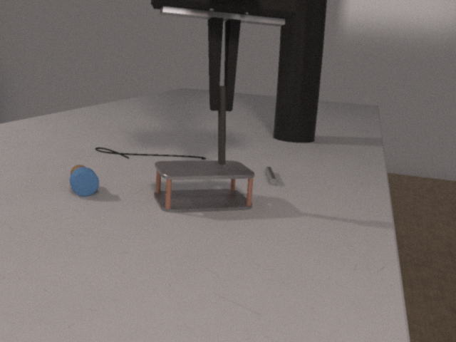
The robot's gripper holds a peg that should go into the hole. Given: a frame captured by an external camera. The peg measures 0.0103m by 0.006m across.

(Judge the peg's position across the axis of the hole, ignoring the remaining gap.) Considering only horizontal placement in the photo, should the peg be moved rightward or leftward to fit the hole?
It should be moved rightward.

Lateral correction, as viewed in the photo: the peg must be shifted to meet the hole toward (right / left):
Right

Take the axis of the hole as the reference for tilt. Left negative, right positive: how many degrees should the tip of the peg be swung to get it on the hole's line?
-3°

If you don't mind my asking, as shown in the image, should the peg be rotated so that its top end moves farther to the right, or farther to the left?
Its top end should move 3° farther to the right.

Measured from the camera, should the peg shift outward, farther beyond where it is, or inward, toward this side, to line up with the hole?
Outward

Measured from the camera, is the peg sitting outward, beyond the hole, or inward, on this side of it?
Inward
